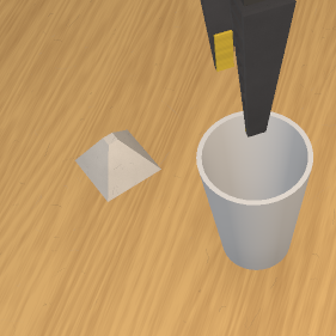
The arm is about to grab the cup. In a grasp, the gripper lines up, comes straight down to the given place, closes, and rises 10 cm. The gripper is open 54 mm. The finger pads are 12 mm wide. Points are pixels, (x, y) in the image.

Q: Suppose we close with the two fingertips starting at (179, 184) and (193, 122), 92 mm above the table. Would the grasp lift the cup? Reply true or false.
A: false
